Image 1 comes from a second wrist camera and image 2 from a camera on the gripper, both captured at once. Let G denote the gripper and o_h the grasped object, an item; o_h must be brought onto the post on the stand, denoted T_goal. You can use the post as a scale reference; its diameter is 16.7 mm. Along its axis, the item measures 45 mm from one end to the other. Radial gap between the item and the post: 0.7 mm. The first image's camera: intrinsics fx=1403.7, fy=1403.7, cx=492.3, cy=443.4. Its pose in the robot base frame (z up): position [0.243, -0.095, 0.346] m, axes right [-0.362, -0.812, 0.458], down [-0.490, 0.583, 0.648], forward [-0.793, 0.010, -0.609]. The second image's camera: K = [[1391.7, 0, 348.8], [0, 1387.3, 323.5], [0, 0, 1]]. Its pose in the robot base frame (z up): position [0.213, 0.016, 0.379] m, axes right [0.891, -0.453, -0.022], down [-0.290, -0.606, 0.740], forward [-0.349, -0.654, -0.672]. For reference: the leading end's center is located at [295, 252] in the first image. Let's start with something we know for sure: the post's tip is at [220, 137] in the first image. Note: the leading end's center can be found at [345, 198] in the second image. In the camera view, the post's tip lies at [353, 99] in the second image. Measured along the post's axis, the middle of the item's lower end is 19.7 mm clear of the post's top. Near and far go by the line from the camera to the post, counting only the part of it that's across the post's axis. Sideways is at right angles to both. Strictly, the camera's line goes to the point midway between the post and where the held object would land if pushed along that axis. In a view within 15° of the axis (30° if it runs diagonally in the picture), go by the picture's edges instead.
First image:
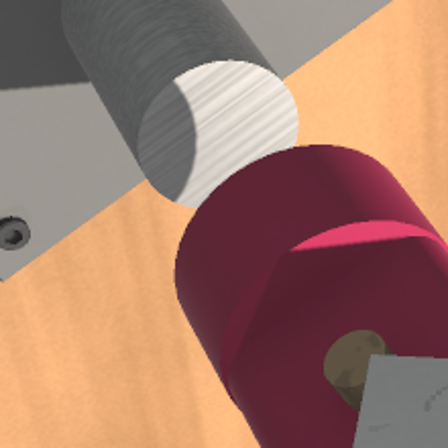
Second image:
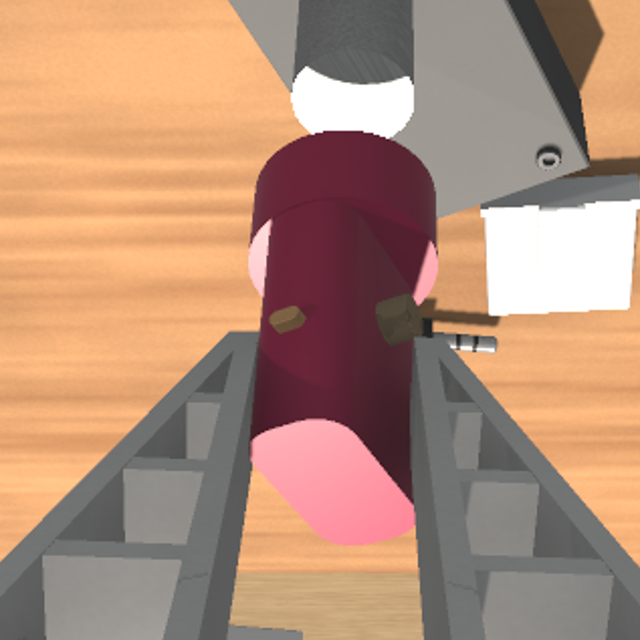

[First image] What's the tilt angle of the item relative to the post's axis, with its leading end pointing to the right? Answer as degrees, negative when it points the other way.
0

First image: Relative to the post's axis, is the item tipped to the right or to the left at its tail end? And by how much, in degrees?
0°

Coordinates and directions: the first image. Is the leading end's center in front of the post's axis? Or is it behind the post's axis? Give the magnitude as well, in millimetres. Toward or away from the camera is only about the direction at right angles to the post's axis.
Behind, 1 mm

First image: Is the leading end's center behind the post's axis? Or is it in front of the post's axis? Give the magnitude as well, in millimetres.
Behind, 1 mm

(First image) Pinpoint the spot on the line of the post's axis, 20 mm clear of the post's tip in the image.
[294, 250]

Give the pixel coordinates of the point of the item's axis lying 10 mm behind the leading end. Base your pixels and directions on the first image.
[337, 317]

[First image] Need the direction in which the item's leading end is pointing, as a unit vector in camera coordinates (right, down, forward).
[-0.46, -0.65, 0.61]

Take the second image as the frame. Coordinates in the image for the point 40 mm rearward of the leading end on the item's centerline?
[336, 449]

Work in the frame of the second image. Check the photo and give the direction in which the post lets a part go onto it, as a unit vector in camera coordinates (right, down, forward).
[0.02, -0.74, 0.67]

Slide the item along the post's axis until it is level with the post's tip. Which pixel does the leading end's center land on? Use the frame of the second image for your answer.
[348, 100]

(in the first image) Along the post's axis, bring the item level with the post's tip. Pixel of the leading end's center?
[222, 141]
